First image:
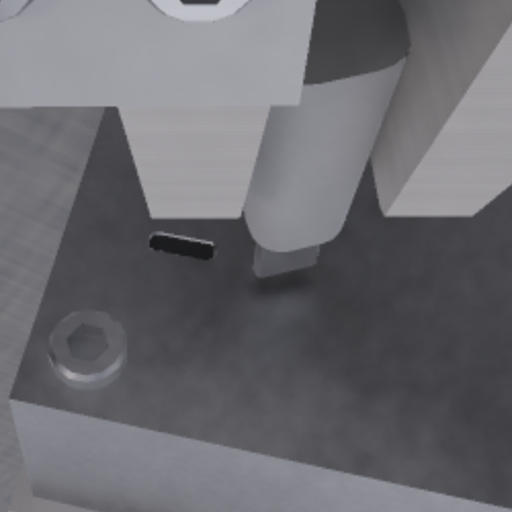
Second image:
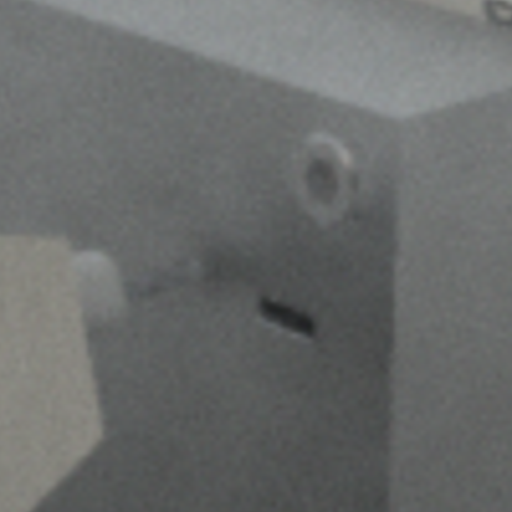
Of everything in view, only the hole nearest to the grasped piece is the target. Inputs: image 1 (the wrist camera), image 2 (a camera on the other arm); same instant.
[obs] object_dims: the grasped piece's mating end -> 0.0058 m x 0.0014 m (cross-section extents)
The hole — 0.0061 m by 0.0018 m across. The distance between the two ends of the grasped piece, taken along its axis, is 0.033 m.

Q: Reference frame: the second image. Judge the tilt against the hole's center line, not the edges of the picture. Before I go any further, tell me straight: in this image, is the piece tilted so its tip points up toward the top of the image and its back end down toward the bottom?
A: No

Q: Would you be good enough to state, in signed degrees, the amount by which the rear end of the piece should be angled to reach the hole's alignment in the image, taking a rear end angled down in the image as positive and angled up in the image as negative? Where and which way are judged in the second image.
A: +3°

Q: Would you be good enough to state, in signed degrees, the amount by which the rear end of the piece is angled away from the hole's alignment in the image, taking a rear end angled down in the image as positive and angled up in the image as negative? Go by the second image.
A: -3°

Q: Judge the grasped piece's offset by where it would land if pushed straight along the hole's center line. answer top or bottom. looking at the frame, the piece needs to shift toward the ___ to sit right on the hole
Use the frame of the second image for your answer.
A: bottom

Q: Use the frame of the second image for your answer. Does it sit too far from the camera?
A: Yes.

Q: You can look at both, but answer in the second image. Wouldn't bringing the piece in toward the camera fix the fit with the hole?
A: Yes

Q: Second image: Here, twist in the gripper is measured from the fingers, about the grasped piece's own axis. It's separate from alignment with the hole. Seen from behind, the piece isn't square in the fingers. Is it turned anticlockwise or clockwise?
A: anticlockwise

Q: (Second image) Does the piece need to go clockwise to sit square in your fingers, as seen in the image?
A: Yes

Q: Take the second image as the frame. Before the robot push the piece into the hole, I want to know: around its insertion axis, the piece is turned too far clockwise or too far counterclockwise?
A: Too far counterclockwise

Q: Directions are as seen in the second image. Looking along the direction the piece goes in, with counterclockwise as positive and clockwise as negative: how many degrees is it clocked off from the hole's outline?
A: 27°

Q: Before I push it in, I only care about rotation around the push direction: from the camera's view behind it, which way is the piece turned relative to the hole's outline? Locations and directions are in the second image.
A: Counterclockwise
